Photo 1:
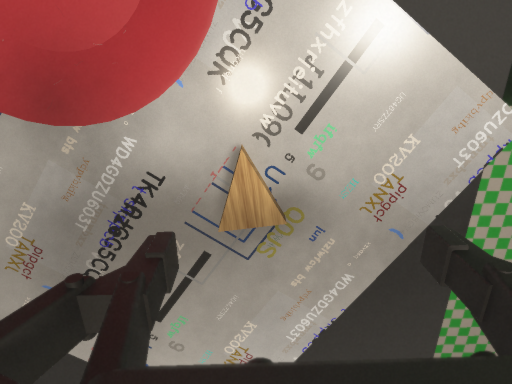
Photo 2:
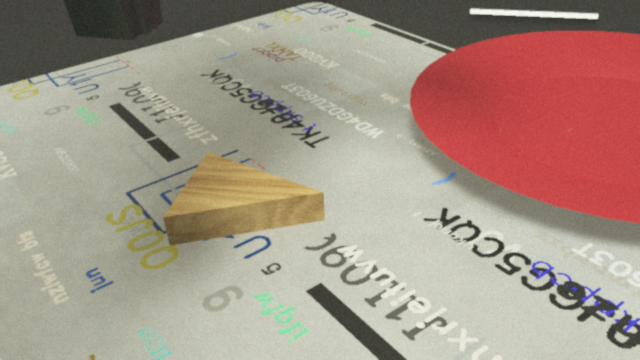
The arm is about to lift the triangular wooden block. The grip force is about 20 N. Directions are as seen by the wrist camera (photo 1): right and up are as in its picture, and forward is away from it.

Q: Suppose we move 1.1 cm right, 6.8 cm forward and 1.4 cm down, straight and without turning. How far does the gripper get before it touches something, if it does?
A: All the way

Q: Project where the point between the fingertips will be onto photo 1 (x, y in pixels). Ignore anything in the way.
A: [304, 252]

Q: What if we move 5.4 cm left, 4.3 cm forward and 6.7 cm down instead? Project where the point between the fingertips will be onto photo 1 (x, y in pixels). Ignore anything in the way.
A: [179, 367]

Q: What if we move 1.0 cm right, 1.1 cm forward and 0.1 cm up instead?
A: [321, 238]
